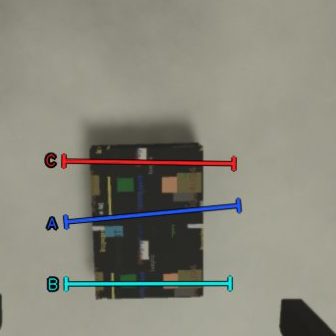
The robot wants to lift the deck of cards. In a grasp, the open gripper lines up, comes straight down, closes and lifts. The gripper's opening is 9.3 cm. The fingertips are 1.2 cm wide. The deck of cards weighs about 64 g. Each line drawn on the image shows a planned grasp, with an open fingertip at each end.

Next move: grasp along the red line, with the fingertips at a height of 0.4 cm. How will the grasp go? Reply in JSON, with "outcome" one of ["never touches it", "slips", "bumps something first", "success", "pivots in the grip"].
{"outcome": "success"}
